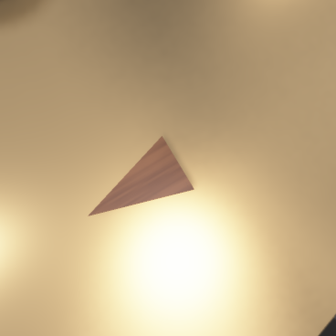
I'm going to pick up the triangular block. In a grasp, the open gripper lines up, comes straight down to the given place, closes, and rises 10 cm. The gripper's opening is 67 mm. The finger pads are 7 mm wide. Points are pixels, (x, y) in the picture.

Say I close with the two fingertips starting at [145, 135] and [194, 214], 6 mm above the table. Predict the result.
It's held firmly, and lifts cleanly.
